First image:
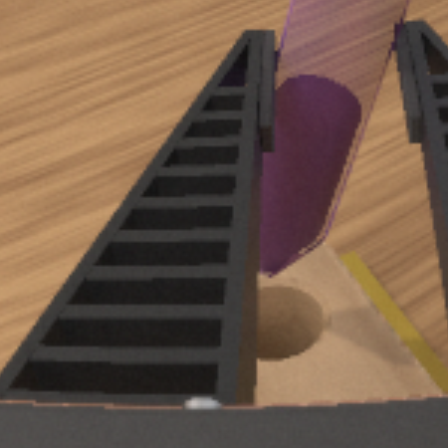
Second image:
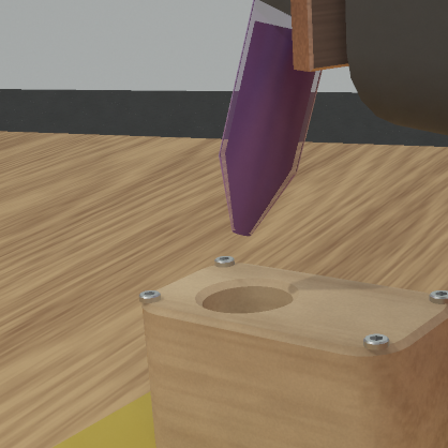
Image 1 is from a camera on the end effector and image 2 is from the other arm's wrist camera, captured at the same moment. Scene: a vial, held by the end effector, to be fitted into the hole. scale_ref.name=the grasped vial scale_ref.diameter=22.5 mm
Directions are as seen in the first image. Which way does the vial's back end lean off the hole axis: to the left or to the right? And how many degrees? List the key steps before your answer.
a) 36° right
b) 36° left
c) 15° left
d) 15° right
Tip at (267, 268)
50 mm back along its center line: (311, 129)
If it were straight, that would be at (246, 114)
The difference has a component of 61.1 px to the right
At about 4.58 px/mm, that's 61.1 / 4.58 = 13.3 mm
Its back end leans asin(13.3 / 50) = 15° that way, so its tip points to the left
=> d
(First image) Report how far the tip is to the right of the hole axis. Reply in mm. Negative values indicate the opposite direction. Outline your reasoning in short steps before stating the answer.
Tip at (267, 268), hole at (274, 317)
Gap along the axis ≈ 18.4 mm
Pushed straight in, it lands at (274, 314)
Its miss has a component of 0.5 px to the right
Scale that way ≈ 3.79 px/mm
Offset = 0.5 / 3.79 = 0.1 mm
=> 0.1
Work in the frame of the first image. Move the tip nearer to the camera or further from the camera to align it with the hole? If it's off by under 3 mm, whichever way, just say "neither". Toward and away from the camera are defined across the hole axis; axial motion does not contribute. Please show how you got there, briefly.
The first image: tip at (267, 268), hole at (274, 317)
The second image: tip at (241, 233), hole at (247, 294)
Let g be the gap along the axis, d the offset away from the first image's camera, and s the offset to the right in the first image
s ≈ 0.1 mm
In the first image it looks 12.6 mm out along the axis: 0.65 g + 0.76 d = 12.6
In the second image it looks 17.6 mm out along the axis: 0.94 g + 0.27 d + 0.19 s = 17.6
Solving: g = 18.5 mm, d = 0.8 mm
=> neither
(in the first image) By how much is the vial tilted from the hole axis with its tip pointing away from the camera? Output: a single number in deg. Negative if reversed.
7
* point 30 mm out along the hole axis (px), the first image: (263, 239)
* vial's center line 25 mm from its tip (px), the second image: (261, 146)
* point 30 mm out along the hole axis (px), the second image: (240, 193)
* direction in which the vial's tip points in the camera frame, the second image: [-0.21, 0.94, 0.27]
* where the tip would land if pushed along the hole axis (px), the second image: (245, 294)
